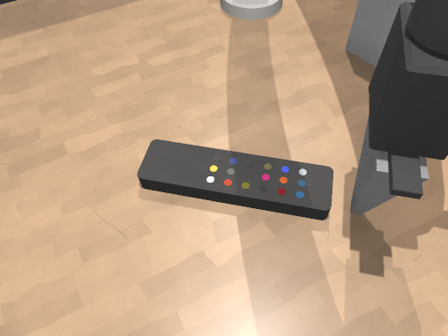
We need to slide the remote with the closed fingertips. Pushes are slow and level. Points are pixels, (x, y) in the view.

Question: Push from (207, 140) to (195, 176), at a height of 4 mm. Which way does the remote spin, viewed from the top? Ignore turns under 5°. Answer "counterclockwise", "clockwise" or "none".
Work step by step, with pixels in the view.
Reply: In the view, it goes mostly down.
The center of mass is at (235, 177).
The push's line passes left of the center of mass.
Pushing down, left of the center of mass, turns it counterclockwise.
Answer: counterclockwise
